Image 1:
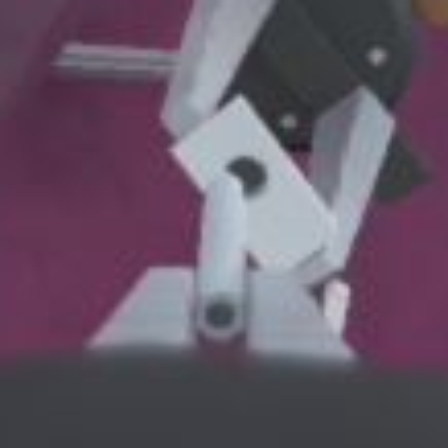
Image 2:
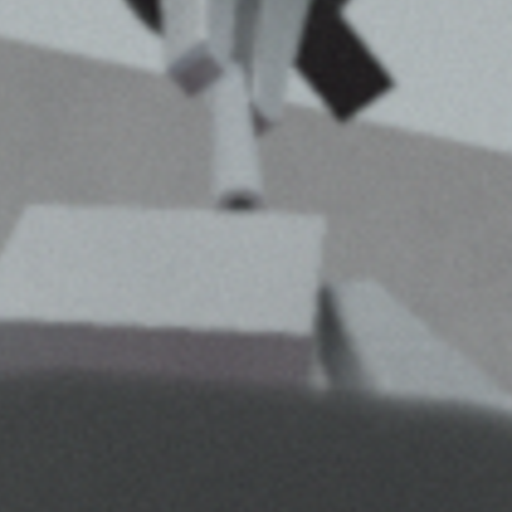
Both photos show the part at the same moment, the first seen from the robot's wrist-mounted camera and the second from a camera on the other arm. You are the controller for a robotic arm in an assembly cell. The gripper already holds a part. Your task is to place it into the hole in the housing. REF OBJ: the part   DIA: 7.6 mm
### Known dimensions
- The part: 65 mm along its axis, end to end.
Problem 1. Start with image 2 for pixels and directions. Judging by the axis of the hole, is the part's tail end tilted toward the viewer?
no
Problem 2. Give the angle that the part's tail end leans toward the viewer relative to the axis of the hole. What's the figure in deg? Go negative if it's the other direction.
-6
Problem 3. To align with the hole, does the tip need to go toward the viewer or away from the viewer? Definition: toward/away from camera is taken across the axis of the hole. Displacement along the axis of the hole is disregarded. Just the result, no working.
toward
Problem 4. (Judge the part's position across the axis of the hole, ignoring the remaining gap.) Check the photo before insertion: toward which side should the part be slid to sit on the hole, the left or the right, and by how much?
The left, 2.7 mm
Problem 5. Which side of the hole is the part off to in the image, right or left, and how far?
Right, 2.7 mm
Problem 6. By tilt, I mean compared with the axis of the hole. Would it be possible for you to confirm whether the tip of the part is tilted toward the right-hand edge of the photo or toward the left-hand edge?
It is tilted toward the right-hand edge.
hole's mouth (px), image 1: (244, 178)
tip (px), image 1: (224, 190)
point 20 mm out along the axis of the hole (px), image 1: (242, 188)
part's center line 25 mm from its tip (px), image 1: (223, 228)
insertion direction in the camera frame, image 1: [0.02, -0.20, 0.98]
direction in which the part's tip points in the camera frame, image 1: [-0.01, -0.36, 0.93]
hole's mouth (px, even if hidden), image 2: (204, 275)
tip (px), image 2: (240, 210)
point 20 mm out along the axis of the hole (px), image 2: (222, 205)
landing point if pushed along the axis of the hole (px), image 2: (220, 294)
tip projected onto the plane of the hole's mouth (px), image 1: (229, 179)
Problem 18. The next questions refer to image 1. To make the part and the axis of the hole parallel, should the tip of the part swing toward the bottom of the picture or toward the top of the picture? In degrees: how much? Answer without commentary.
9 degrees down
